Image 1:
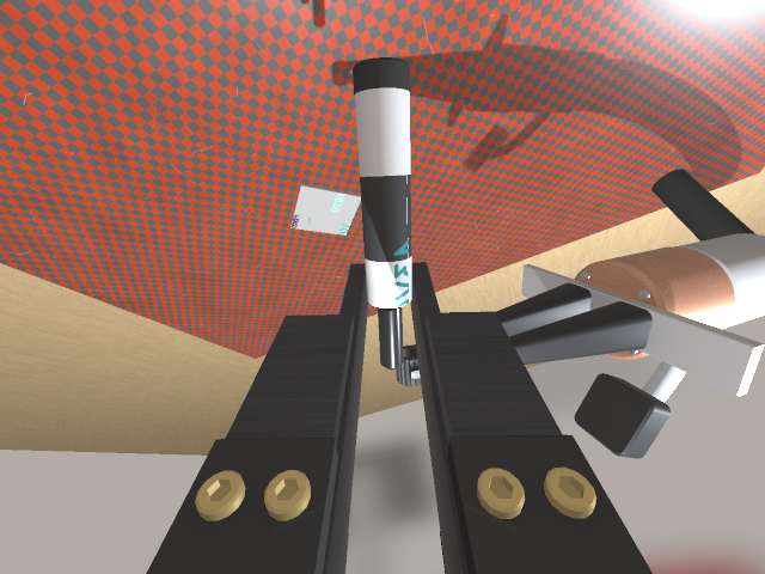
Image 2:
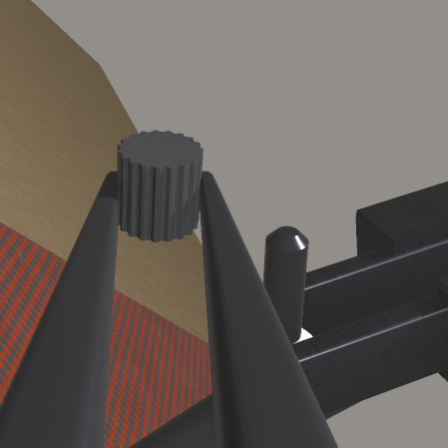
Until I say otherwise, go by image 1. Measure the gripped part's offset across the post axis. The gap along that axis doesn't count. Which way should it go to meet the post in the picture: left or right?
Left
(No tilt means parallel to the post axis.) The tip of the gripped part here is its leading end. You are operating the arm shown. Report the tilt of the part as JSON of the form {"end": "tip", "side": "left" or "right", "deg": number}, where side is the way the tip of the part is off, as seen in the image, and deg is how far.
{"end": "tip", "side": "left", "deg": 2.5}
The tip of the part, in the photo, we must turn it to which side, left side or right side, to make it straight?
right
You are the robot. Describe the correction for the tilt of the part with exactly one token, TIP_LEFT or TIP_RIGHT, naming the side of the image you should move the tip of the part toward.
TIP_RIGHT
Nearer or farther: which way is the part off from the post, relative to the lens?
Farther
